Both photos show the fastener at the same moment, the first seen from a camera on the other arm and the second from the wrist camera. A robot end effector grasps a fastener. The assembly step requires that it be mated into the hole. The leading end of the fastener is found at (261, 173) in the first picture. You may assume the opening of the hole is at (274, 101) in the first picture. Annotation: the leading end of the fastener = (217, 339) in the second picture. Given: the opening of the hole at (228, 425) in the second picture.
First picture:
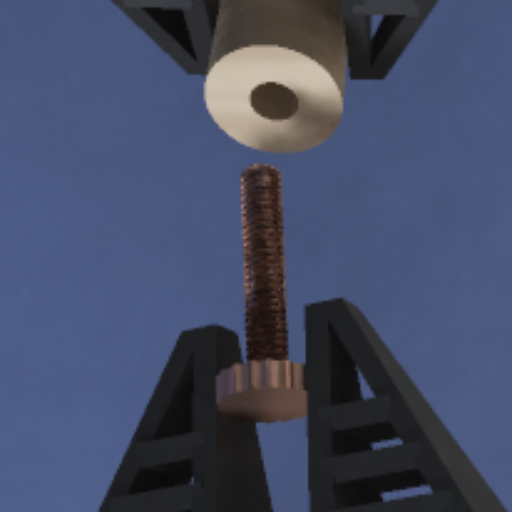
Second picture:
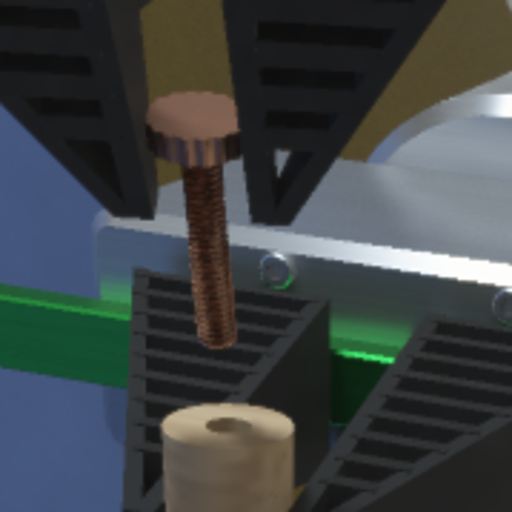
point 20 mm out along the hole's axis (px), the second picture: (224, 238)
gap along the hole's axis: 10 mm
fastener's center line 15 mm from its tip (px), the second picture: (205, 208)
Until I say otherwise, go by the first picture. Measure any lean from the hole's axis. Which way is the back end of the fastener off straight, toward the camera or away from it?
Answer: Away from the camera, by 16°.
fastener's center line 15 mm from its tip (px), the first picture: (266, 312)
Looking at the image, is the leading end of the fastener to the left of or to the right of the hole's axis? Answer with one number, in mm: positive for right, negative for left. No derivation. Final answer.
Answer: 0
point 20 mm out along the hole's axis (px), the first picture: (255, 241)
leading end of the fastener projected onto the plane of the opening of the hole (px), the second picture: (219, 427)
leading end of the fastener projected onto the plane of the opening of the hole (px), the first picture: (269, 108)
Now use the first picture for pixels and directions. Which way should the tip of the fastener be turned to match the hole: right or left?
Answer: Right
